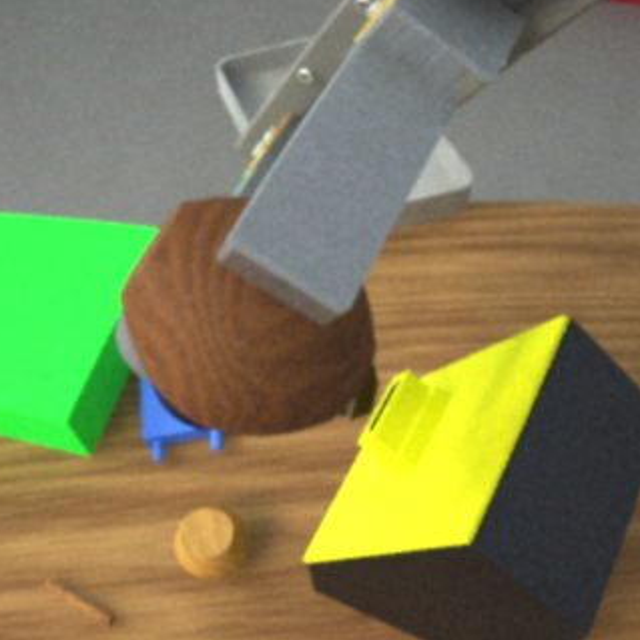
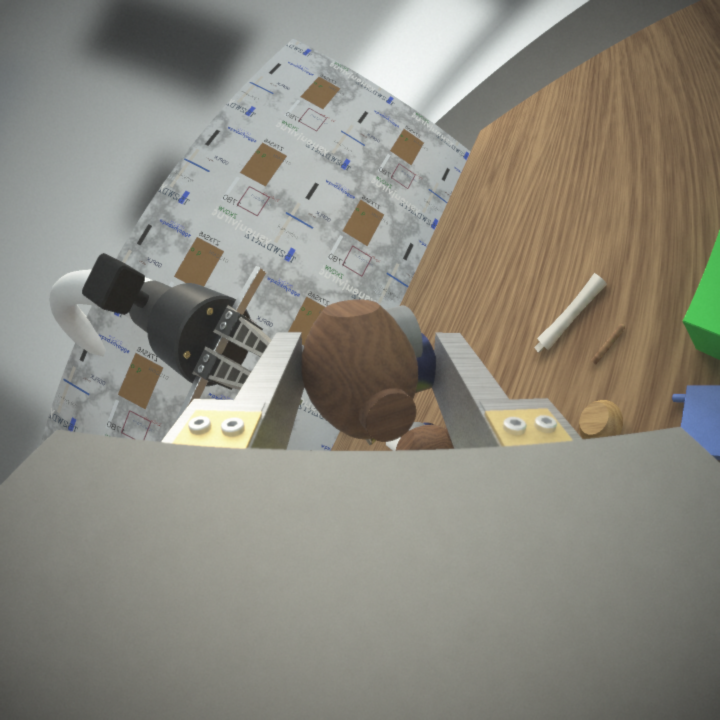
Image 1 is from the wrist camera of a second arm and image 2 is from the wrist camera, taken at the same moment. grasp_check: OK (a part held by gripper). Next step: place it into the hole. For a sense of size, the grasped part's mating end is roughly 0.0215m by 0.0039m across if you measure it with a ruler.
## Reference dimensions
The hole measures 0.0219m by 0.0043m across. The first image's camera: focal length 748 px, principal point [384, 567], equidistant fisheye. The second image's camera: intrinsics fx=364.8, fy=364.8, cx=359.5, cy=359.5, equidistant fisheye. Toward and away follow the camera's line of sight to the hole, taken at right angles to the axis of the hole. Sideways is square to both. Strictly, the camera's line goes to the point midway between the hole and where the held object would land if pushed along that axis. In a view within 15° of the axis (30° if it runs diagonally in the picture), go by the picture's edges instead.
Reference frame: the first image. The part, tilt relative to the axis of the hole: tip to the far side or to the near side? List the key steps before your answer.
If it were straight, the part would be seen about 74° from end-on
It's seen about 65° from end-on
Its rear end leans 74 - 65 = 9° to the near side, so its tip points to the far side
Answer: Far side
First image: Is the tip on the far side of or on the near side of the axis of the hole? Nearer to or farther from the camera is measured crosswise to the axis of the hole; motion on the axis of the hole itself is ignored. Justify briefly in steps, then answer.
The first image: tip at [373, 398], hole at [383, 406]
The second image: tip at [367, 439], hole at [504, 516]
Let g be the gap along the axis, d the offset away from the first image's camera, and s the offset downward in the first image
s ≈ 0.1 mm
In the first image it looks 2.8 mm out along the axis: 0.96 g + 0.3 d = 2.8
In the second image it looks -64.7 mm across the axis (right is positive): 0.98 d - 0.19 s = -64.7
Solving: g = 23.5 mm, d = -66.0 mm
Answer: Near side
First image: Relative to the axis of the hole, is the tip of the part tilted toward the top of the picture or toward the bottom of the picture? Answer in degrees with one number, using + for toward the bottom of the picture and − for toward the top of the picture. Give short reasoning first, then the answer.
Tip at [373, 398]
50 mm back along its center line: [183, 269]
If it were straight, that would be at [187, 259]
The difference has a component of 9.9 px toward the bottom of the picture
At about 5.02 px/mm, that's 9.9 / 5.02 = 2.0 mm
Its rear end leans asin(2.0 / 50) = 2° that way, so its tip points toward the top of the picture
Answer: -2
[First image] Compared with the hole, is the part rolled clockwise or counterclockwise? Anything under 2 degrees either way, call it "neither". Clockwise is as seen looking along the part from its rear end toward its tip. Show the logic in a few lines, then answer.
Across its tip, its midline runs from [369, 413] to [376, 384]
Matched to the hole, that would run from [366, 415] to [380, 382]
So it's rolled about 16° counterclockwise
Answer: Counterclockwise
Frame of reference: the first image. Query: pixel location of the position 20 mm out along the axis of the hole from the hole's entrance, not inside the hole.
[334, 368]
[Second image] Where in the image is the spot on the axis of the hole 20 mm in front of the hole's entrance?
[517, 486]
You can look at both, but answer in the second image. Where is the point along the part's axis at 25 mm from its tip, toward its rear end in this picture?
[361, 388]
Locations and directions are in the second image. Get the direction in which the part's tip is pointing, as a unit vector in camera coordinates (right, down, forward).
[0.11, 0.91, 0.40]
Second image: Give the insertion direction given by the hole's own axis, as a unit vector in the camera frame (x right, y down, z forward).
[-0.01, 0.87, 0.49]
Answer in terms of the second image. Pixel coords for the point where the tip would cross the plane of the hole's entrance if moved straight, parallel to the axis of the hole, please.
[366, 476]
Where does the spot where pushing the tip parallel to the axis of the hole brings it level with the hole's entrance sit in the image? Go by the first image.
[450, 459]
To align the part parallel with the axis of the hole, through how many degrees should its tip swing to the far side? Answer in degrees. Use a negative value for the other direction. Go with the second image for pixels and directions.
3
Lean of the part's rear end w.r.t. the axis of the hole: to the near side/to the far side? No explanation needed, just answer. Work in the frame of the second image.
Far side
